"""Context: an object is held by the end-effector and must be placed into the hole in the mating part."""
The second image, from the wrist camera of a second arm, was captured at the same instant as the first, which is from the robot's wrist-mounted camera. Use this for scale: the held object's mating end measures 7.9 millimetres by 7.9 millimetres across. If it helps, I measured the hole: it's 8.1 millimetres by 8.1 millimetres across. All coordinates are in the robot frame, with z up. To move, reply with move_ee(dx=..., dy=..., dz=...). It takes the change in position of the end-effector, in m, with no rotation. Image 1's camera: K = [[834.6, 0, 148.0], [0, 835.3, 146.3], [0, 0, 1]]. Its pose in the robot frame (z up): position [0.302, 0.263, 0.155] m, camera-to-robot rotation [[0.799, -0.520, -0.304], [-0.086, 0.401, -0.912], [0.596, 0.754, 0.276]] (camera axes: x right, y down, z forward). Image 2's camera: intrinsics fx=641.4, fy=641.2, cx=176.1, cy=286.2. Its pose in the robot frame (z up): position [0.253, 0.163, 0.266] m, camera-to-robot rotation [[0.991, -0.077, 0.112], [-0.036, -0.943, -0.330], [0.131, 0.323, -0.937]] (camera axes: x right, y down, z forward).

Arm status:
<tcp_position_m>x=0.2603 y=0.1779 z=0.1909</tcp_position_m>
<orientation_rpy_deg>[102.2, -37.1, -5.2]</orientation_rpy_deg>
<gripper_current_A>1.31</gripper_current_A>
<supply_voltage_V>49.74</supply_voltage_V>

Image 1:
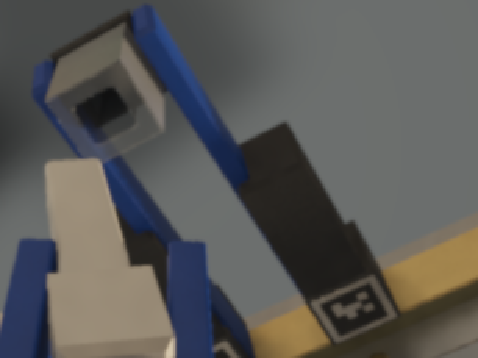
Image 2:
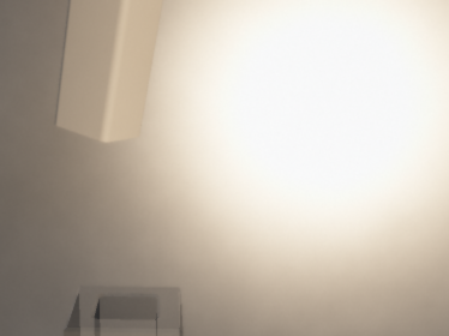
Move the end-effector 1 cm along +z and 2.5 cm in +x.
move_ee(dx=0.0250, dy=0.0000, dz=0.0100)

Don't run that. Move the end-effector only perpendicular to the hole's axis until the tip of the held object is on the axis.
move_ee(dx=0.0033, dy=-0.0002, dz=0.0008)
